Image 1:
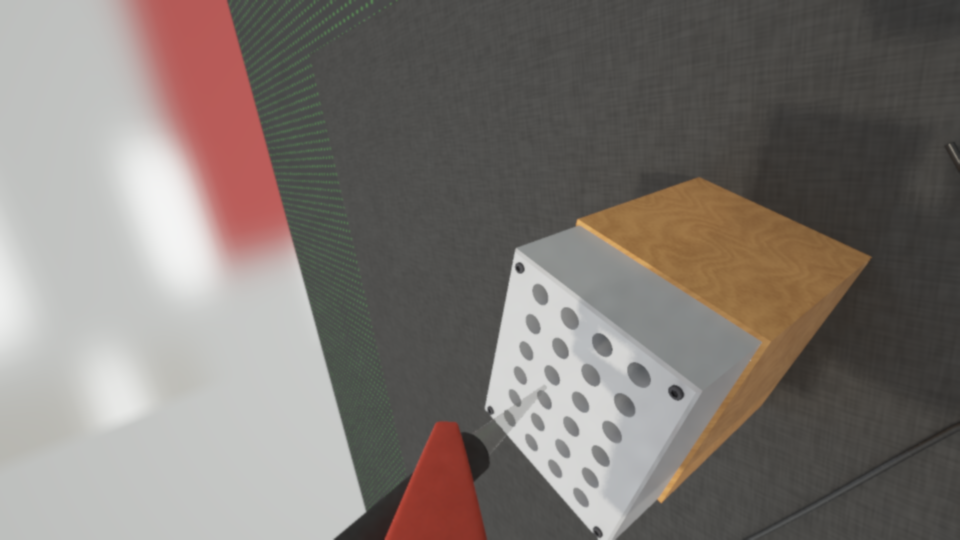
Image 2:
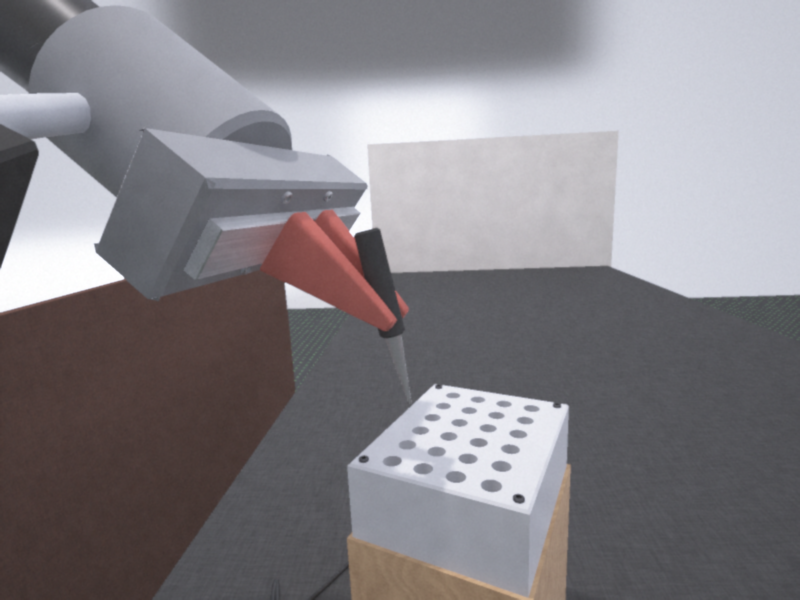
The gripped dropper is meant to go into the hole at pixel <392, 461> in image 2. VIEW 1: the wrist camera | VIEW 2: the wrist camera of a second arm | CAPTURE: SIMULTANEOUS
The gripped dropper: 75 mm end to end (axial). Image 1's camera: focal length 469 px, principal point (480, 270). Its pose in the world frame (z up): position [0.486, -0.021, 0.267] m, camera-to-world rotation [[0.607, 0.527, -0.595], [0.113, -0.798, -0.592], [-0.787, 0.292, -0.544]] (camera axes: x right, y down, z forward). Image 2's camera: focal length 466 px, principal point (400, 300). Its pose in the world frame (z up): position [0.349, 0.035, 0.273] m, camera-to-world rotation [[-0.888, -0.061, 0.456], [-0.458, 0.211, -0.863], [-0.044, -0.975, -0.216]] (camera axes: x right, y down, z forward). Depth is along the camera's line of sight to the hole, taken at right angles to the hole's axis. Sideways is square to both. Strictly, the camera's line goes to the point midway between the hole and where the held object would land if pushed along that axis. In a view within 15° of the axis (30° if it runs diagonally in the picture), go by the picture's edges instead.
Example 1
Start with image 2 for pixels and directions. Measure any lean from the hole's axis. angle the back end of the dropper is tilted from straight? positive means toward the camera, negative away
-2.0°
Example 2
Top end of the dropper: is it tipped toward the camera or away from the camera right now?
away
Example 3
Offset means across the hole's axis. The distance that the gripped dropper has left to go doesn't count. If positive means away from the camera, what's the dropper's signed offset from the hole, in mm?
-8.2 mm
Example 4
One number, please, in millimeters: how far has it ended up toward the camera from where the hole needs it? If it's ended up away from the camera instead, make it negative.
+8.2 mm
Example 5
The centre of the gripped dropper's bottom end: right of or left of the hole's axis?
right
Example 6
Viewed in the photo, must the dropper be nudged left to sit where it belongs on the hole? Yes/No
Yes
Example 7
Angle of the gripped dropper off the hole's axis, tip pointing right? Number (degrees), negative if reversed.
11.0
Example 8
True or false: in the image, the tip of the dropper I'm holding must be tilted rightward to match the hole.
False
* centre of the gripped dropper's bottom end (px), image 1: (544, 386)
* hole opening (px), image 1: (638, 375)
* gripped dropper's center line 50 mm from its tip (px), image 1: (419, 499)
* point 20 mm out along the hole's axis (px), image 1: (598, 402)
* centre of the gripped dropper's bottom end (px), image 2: (410, 403)
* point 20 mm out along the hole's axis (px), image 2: (390, 420)
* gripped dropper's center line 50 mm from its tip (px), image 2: (381, 290)
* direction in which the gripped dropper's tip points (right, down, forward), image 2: [0.23, 0.96, 0.18]
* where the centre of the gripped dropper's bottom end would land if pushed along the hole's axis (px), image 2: (412, 470)
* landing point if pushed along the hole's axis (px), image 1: (612, 345)
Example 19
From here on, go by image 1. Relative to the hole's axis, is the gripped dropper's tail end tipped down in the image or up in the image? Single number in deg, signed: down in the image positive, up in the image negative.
8.3
